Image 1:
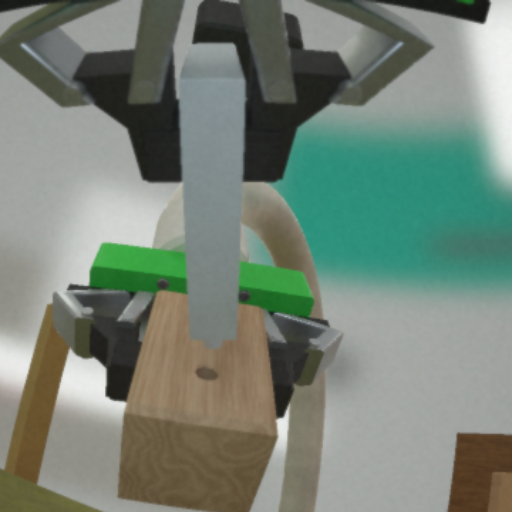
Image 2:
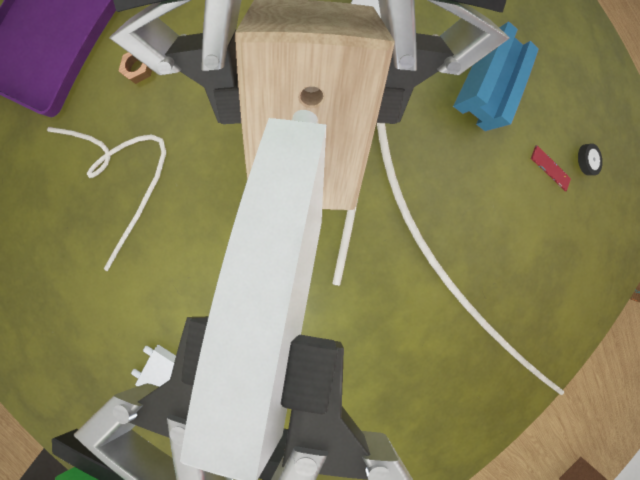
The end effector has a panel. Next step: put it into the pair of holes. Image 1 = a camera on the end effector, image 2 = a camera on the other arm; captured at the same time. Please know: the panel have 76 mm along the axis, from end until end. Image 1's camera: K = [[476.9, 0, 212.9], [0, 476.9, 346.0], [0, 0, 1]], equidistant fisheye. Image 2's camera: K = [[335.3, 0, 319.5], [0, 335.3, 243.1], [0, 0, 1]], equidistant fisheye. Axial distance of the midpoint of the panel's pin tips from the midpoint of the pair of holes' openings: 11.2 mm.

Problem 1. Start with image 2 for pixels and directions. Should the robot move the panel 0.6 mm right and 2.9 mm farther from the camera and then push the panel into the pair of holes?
Not yet. Swing the panel's back end 11° right and 12° closer to the camera, pivoting on its tip. Roll it 3° clockwise, as seen from its back end. Then make that move, and guide it straight in.
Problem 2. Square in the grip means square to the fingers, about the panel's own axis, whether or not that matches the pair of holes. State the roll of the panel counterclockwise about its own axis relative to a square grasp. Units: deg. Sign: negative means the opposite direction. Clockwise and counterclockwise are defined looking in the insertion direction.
0
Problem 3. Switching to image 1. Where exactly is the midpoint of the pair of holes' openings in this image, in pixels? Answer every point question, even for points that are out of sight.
(208, 344)
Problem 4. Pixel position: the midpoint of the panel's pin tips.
(213, 309)
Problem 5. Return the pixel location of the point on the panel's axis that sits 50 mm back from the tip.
(212, 157)
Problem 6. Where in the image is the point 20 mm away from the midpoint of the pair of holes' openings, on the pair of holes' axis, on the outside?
(220, 288)
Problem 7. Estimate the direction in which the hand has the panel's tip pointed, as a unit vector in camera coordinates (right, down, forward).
[0.00, 0.71, 0.71]
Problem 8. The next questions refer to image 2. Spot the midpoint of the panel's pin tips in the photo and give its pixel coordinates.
(306, 154)
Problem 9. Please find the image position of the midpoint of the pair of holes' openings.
(308, 138)
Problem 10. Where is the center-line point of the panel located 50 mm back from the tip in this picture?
(266, 337)
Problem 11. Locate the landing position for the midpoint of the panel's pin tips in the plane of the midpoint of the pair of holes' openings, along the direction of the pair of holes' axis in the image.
(306, 131)
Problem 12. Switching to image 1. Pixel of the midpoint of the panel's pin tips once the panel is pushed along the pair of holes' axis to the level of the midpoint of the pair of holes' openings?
(206, 338)
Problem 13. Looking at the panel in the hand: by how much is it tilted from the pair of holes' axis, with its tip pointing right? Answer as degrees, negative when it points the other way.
9
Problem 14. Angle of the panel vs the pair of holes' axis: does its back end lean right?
No
